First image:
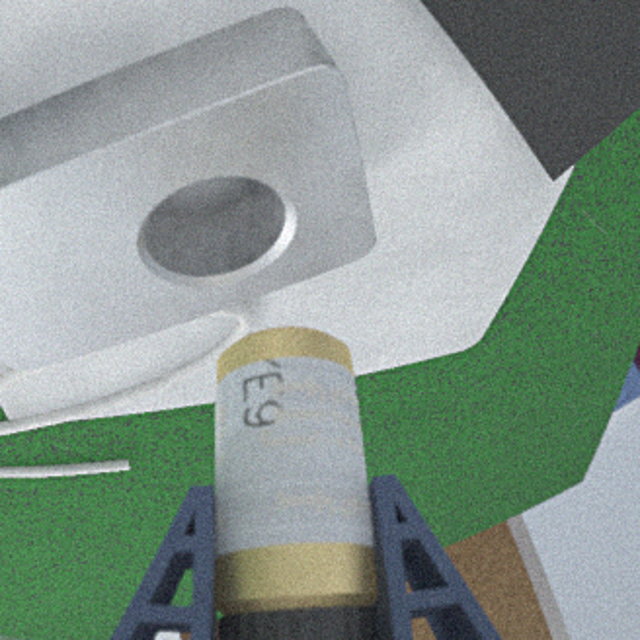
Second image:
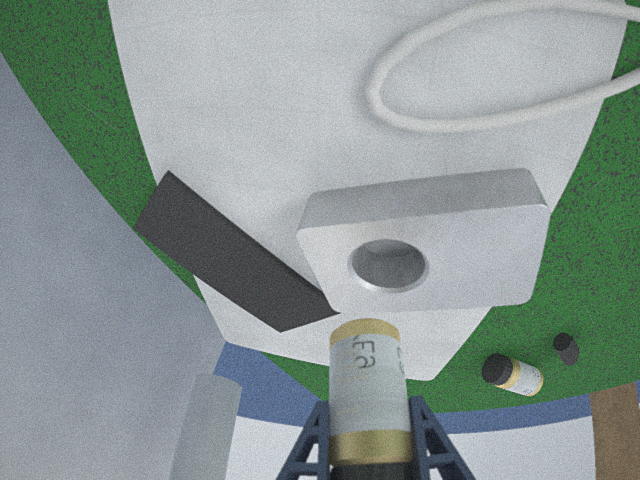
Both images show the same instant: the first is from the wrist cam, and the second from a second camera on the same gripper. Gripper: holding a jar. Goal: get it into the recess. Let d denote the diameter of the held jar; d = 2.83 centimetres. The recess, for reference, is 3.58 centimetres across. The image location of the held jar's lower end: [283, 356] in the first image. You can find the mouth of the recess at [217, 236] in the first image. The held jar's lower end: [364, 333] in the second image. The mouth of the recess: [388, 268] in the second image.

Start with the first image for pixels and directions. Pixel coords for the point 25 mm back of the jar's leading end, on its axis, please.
[290, 467]

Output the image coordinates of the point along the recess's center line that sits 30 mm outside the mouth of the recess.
[245, 337]

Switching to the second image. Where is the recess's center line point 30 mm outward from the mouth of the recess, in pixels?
[382, 323]

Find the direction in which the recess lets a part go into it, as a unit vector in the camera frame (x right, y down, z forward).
[0.22, -0.70, 0.68]

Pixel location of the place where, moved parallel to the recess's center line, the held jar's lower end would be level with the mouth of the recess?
[374, 266]

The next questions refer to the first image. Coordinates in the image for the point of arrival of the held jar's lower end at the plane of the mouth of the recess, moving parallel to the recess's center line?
[244, 232]

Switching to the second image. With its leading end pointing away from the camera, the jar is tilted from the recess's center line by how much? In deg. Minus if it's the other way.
1

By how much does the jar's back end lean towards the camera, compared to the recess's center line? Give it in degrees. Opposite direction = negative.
1

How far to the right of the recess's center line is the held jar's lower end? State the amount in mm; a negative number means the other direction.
-6.7

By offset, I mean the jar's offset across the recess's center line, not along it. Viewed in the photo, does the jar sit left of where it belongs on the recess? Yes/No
Yes

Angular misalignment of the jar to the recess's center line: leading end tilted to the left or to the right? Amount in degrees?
11 degrees left
